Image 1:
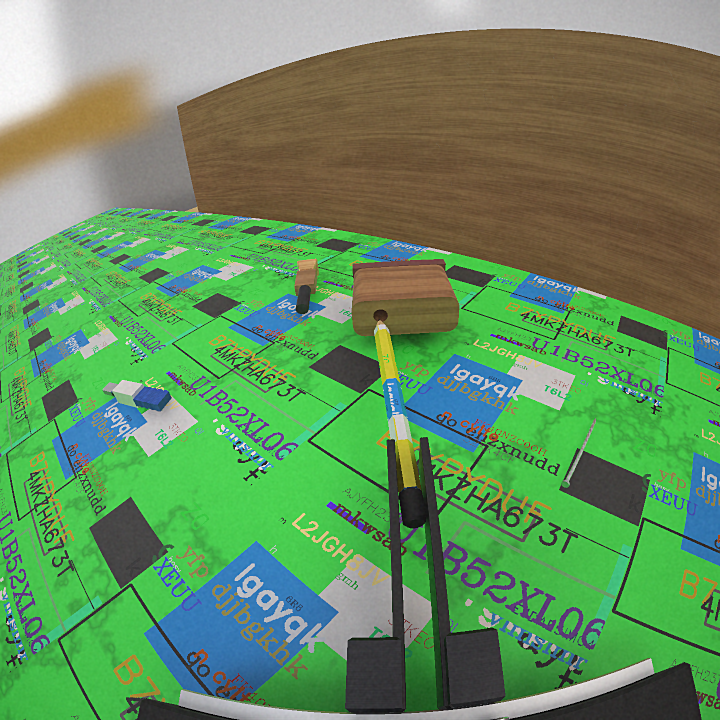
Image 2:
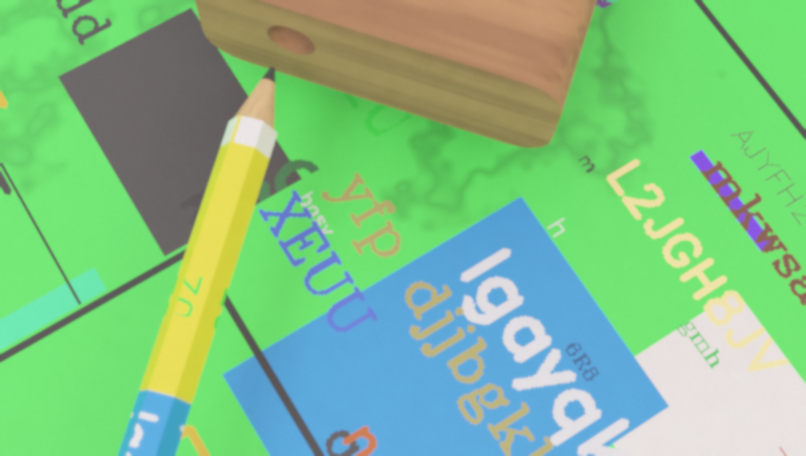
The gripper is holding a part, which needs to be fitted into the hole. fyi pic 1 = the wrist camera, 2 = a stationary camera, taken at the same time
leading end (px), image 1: [379, 319]
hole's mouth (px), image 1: [380, 315]
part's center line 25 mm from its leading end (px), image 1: [383, 344]
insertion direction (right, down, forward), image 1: [0.03, -0.60, 0.80]
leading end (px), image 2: [272, 68]
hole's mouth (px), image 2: [291, 40]
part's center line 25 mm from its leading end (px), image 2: [228, 202]
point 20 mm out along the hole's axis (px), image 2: [249, 141]
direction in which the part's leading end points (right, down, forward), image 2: [0.25, -0.92, 0.32]
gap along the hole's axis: 6.5 mm
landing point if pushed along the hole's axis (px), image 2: [285, 35]
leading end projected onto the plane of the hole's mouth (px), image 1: [379, 314]
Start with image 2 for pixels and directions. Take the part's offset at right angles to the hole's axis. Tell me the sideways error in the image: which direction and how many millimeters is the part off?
Left, 1.1 mm
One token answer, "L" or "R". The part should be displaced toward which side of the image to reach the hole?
R
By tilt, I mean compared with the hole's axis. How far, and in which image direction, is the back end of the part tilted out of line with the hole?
4° to the right
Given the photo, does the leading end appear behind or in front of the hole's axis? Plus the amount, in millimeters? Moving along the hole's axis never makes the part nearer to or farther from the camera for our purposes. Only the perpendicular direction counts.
0.9 mm in front
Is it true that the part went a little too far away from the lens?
No
